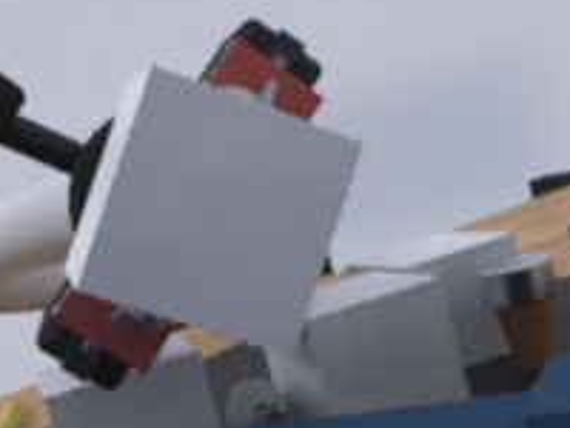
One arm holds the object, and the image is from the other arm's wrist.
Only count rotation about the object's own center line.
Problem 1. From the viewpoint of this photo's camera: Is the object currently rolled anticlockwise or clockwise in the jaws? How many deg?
14.6° anticlockwise

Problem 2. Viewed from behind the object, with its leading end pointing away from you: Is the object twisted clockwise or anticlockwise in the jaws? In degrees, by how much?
14.6° clockwise

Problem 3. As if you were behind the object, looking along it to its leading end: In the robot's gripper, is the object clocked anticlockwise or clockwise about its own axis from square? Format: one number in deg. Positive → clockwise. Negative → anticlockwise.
+14.6

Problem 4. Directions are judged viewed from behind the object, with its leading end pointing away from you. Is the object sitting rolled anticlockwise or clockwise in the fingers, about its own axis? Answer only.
Clockwise
